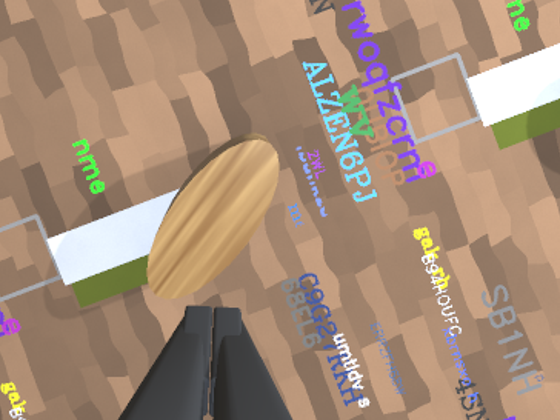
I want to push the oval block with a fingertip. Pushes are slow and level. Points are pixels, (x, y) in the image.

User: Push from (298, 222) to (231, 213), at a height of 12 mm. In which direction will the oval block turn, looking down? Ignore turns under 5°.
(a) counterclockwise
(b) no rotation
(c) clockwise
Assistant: b

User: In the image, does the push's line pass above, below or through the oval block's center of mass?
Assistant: Through it

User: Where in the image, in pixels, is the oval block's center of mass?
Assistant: (213, 211)
